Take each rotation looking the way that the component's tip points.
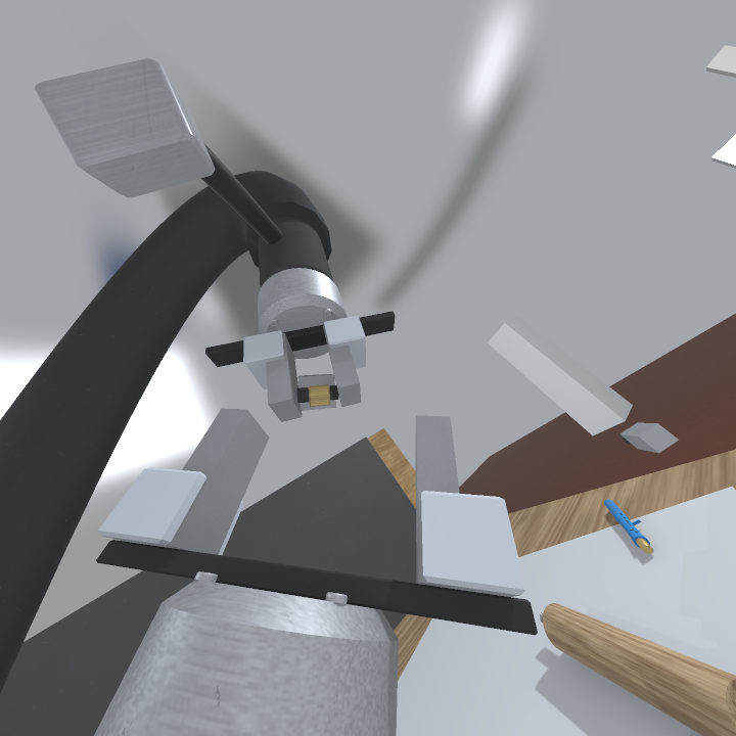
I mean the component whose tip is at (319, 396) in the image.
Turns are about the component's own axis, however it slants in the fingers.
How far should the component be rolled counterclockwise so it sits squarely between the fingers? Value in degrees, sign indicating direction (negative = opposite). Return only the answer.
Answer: -10
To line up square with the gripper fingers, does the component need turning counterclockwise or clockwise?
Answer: Clockwise
